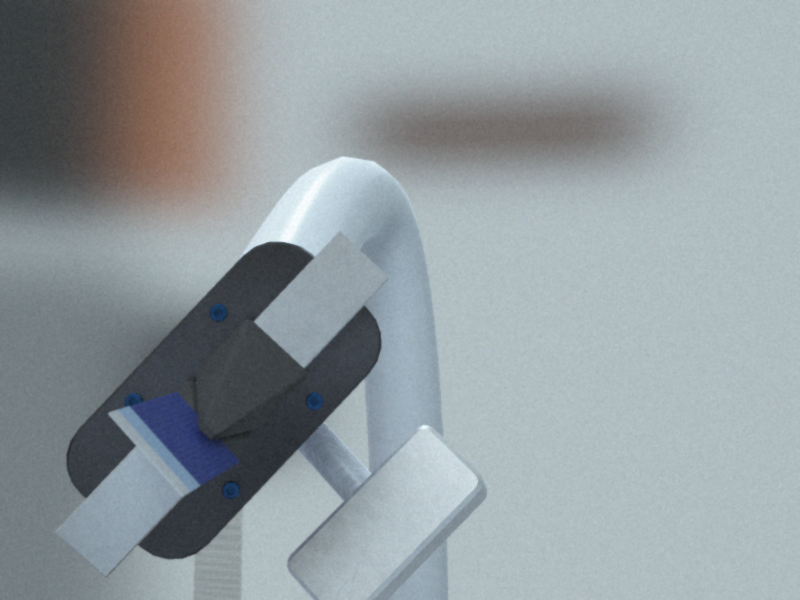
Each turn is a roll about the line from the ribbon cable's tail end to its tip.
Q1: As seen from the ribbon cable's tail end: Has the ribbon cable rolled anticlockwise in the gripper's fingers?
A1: Yes

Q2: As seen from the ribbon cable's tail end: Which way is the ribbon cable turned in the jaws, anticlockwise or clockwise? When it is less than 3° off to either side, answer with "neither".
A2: Anticlockwise

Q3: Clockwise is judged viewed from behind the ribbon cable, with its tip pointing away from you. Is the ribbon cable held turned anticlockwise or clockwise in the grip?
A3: Anticlockwise

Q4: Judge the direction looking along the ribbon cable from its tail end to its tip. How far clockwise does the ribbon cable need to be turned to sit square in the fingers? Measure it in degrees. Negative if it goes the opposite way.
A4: 3.8
